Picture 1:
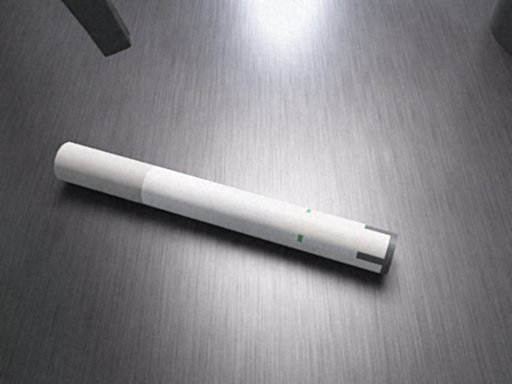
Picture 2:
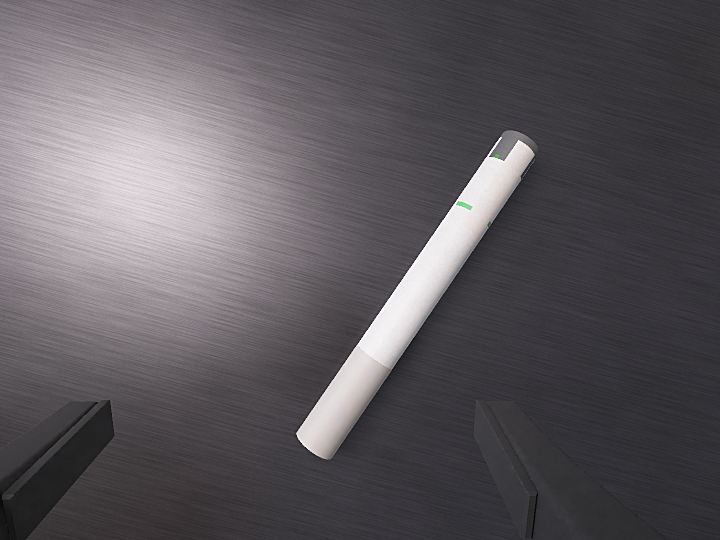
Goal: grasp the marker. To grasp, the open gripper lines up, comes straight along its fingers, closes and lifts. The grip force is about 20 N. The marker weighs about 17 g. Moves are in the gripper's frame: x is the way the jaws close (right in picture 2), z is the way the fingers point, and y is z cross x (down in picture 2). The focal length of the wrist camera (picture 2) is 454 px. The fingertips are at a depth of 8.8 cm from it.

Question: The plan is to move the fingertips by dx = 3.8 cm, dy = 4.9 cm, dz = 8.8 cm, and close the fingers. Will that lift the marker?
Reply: No.

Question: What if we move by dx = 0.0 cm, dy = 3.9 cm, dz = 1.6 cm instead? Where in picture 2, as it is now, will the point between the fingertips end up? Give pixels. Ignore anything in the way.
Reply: [306, 523]

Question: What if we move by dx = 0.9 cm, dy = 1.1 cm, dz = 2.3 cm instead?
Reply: [343, 405]

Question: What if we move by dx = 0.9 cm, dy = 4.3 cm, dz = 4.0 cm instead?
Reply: [344, 473]

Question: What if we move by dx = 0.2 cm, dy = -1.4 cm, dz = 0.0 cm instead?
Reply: [304, 350]
